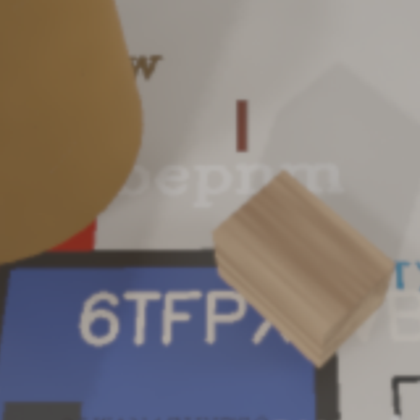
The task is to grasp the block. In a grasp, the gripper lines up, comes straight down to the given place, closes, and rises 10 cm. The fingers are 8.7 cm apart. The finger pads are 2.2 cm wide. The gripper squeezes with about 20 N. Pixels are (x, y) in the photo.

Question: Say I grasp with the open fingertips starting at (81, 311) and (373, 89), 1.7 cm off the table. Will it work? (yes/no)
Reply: yes
